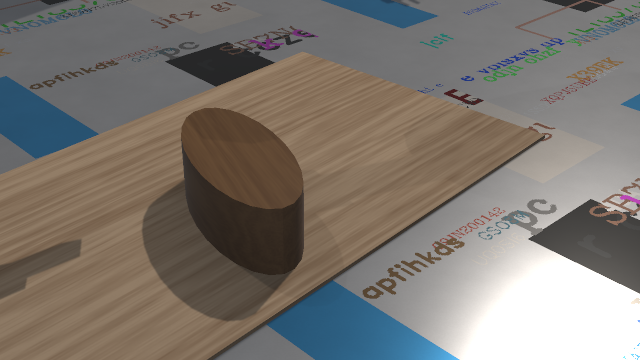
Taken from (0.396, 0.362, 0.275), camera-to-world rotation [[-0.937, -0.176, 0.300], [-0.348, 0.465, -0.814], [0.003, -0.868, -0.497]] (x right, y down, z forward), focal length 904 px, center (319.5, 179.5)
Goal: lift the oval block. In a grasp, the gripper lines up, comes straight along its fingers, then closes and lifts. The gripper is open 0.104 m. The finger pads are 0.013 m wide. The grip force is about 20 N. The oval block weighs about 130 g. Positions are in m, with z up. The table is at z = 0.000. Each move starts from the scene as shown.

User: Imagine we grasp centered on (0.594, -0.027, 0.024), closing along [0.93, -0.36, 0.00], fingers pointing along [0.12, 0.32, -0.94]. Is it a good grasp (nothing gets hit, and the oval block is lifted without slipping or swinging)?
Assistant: No

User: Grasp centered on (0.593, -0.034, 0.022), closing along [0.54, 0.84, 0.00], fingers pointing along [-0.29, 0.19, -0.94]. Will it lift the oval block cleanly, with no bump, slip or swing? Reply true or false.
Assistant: true

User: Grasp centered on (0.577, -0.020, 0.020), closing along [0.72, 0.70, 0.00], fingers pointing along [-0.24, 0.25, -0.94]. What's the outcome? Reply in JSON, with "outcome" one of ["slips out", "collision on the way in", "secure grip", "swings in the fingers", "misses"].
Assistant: {"outcome": "secure grip"}

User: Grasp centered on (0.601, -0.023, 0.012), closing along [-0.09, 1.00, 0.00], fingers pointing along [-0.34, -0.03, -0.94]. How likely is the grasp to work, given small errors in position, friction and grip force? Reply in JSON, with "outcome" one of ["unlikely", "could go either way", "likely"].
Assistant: {"outcome": "unlikely"}

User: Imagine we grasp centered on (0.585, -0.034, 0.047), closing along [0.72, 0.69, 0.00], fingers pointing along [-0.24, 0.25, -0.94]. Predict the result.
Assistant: The fingers miss it, and close on air.

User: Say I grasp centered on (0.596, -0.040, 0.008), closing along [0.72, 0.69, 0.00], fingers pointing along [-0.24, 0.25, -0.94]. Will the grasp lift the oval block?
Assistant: Yes.

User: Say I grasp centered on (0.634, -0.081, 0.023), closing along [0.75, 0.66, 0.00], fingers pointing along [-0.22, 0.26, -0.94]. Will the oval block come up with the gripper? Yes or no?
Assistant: No

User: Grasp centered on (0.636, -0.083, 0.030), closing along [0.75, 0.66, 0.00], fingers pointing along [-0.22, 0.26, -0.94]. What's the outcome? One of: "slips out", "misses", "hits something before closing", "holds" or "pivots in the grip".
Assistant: slips out

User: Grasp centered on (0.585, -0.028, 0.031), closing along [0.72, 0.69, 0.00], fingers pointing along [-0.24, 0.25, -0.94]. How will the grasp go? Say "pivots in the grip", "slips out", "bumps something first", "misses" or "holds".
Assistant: holds

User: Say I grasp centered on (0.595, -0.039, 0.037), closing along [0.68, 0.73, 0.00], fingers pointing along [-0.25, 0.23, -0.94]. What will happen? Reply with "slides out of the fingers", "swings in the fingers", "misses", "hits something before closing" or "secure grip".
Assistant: secure grip

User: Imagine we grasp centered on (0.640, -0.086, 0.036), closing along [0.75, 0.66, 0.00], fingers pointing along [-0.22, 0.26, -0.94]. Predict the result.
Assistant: The fingers miss it, and close on air.

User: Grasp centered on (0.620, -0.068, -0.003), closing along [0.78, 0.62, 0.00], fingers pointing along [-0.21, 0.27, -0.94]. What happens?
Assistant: A finger hits the table on the way in.
